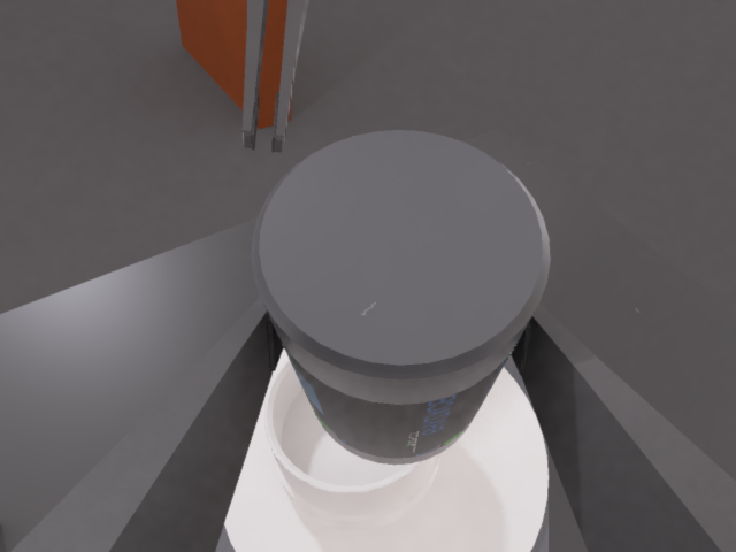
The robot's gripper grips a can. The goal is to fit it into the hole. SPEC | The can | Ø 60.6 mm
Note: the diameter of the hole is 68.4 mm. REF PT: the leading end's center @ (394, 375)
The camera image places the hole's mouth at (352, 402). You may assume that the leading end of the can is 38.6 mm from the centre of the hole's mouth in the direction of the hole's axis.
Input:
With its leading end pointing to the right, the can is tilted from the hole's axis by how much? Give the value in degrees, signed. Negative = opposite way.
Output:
0

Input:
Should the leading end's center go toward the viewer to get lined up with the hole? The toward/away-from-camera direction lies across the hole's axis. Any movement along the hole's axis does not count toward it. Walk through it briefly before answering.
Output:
Leading end at (394, 375), hole at (352, 402)
Gap along the axis ≈ 38.6 mm
Pushed straight in, it lands at (394, 425)
Its miss has a component of 25.2 px toward the viewer
Scale that way ≈ 2.22 px/mm
Offset = 25.2 / 2.22 = 11.4 mm
Answer: no

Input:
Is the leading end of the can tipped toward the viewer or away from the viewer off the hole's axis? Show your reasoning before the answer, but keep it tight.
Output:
If it were straight, the can would be seen about 31° from end-on
It's seen about 19° from end-on
Its tail end leans 31 - 19 = 12° toward the viewer, so its leading end points away from the viewer
Answer: away

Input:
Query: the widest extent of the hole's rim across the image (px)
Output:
163 px

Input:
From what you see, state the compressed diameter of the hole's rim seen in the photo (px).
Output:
147 px

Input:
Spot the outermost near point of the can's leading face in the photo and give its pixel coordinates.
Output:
(401, 459)

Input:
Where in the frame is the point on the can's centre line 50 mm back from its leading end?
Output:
(396, 313)

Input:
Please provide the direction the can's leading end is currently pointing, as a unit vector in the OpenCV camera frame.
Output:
[0.02, 0.49, 0.87]

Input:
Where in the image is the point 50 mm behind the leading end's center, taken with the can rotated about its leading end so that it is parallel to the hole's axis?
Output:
(395, 281)
